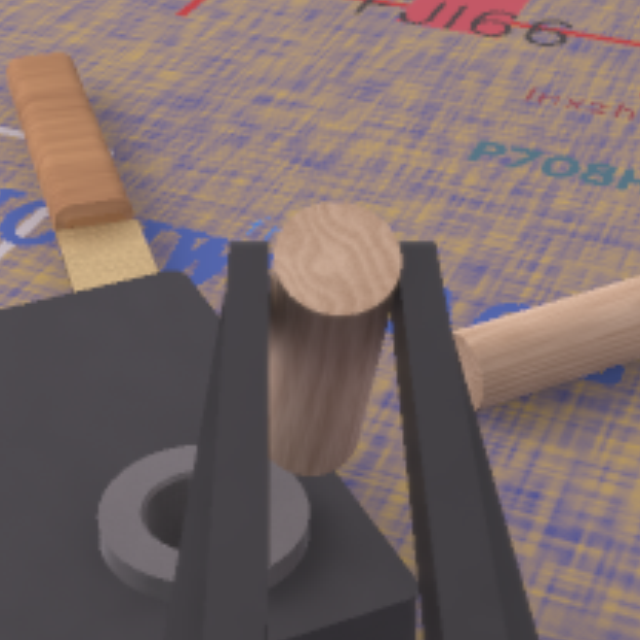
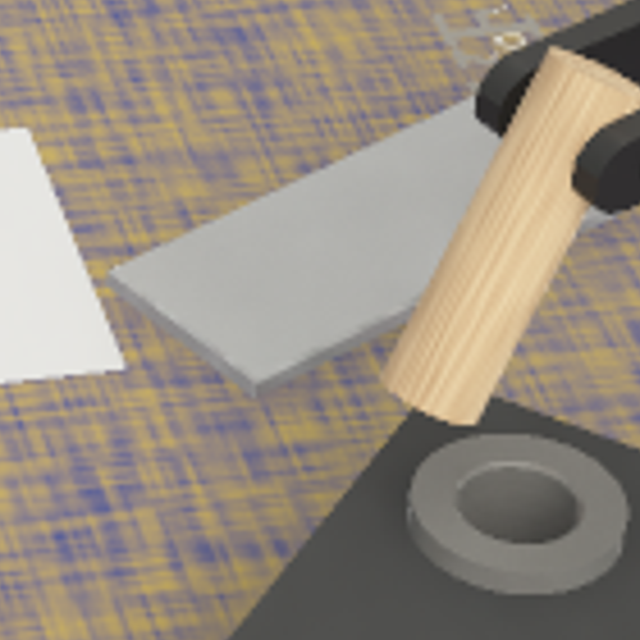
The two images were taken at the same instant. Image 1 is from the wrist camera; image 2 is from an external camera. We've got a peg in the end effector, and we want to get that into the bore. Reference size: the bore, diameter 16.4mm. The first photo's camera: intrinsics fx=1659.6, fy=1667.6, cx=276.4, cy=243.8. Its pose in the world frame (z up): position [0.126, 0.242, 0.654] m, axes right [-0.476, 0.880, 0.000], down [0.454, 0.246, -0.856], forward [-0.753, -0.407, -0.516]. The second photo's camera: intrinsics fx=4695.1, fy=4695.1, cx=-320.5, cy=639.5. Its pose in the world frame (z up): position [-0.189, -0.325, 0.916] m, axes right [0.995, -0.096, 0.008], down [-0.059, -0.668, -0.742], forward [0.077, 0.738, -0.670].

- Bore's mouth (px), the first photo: (203, 510)
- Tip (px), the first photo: (308, 426)
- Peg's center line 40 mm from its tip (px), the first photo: (331, 296)
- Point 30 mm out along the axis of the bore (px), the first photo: (198, 329)
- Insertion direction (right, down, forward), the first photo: [0.00, 0.86, 0.52]
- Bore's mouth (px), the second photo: (519, 502)
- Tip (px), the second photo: (427, 399)
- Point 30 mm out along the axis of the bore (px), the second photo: (548, 328)
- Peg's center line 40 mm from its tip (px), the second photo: (564, 138)
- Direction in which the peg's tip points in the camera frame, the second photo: [-0.40, 0.85, 0.34]
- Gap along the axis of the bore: 10 mm
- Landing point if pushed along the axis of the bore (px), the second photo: (419, 458)
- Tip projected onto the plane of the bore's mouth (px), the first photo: (308, 485)
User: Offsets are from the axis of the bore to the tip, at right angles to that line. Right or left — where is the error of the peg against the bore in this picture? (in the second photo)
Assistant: Left
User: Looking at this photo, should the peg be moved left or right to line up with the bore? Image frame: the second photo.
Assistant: It should be moved right.
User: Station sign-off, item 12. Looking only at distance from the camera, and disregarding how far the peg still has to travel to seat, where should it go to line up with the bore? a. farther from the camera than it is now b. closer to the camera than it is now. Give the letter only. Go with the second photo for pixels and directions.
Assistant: b
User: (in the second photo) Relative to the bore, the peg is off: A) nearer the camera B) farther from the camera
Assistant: B
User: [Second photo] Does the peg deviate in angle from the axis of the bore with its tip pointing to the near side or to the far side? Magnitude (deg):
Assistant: Near side, 25 degrees
